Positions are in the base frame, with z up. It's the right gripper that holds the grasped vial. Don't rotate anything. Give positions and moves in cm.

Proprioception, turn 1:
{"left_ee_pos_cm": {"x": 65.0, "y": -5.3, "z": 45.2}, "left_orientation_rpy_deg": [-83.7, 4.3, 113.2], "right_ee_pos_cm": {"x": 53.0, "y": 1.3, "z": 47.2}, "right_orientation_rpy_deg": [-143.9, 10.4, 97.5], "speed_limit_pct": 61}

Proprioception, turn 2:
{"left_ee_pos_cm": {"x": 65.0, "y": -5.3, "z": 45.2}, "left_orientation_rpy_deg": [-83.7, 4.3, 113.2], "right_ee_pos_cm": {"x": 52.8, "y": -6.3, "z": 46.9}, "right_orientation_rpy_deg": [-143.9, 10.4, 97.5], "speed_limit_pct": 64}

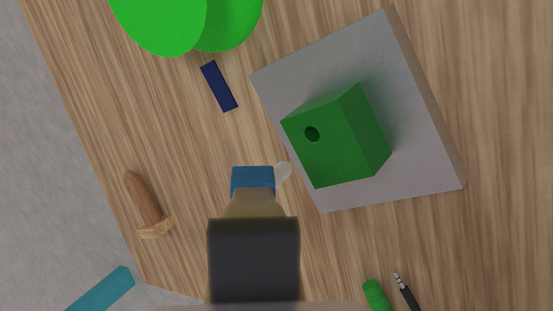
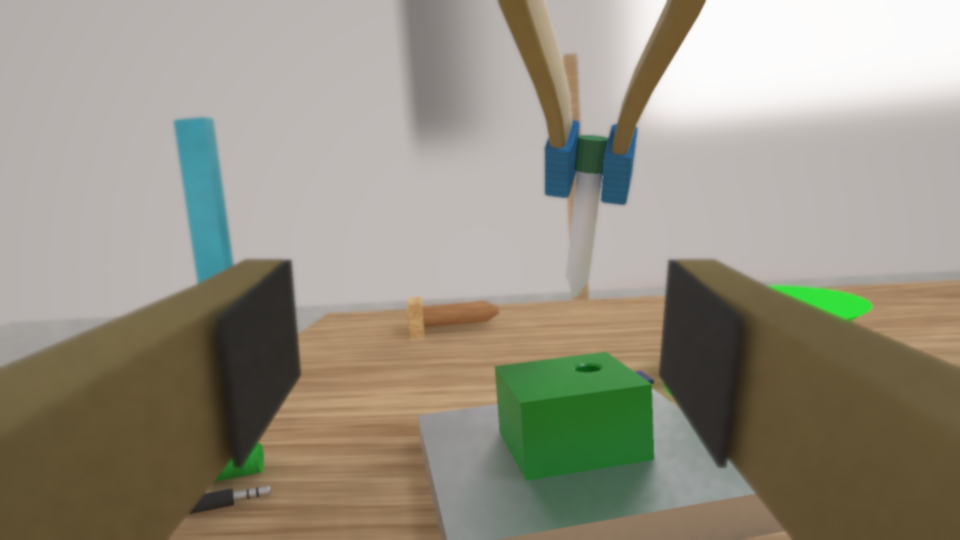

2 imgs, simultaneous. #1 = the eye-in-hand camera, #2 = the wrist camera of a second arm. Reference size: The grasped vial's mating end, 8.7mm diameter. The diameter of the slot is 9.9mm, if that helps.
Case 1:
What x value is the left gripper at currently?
65.0
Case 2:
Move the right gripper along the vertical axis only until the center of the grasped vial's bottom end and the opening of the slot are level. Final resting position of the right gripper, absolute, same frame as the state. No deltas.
{"x": 52.8, "y": -6.3, "z": 44.0}
